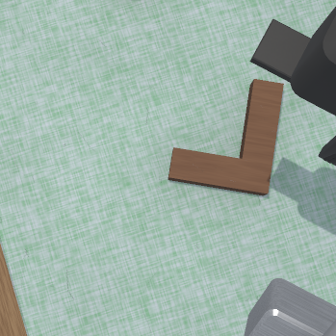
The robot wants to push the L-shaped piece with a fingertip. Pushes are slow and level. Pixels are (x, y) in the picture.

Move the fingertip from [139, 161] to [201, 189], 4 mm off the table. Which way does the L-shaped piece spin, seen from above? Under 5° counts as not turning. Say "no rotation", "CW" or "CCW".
CCW
